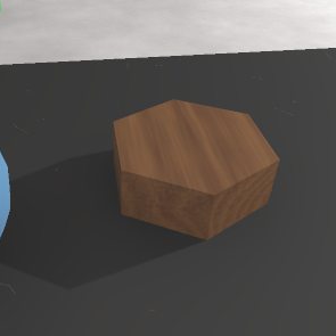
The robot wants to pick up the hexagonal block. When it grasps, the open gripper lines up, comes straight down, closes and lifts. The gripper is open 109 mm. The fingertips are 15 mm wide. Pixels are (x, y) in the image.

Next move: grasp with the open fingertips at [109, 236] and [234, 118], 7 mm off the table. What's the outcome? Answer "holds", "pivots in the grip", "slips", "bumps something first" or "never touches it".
holds
